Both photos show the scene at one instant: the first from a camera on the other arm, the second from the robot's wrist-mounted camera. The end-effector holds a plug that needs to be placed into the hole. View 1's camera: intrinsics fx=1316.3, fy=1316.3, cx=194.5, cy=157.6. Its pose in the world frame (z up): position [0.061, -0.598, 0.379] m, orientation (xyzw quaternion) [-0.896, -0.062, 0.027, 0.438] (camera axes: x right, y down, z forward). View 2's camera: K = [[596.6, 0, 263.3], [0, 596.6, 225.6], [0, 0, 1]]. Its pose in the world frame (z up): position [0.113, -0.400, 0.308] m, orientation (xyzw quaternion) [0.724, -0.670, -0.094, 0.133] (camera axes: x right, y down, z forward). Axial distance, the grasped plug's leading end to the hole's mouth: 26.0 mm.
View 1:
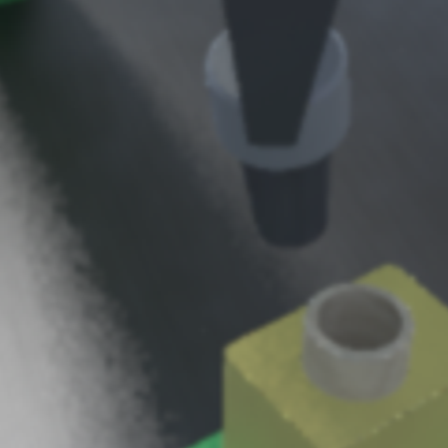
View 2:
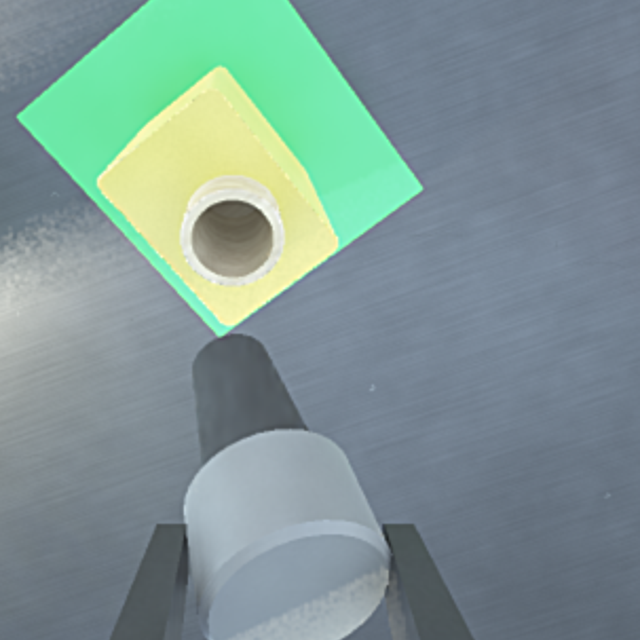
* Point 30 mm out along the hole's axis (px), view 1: [372, 207]

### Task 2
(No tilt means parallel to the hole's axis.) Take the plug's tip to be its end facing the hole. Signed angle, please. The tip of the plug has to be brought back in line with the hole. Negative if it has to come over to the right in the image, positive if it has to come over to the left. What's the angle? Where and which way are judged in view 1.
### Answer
5°

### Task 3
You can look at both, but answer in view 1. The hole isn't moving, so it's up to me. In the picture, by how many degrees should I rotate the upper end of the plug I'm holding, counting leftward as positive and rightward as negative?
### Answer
-5°
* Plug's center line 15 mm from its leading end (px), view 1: [286, 169]
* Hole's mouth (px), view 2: [232, 239]
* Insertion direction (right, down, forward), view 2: [-0.04, -0.32, 0.95]
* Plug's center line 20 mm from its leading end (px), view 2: [255, 447]
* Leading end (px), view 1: [291, 219]
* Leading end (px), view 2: [230, 366]

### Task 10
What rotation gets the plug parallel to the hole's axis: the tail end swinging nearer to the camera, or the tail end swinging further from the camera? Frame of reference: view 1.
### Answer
Further
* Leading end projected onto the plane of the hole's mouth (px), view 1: [285, 315]
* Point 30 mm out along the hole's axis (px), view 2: [231, 300]
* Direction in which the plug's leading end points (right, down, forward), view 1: [0.12, 0.65, 0.75]

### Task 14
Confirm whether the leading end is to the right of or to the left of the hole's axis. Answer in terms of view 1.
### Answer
Left

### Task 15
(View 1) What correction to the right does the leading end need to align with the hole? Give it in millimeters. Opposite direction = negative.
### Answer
15.2
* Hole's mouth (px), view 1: [359, 319]
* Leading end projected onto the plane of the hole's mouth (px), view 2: [232, 303]
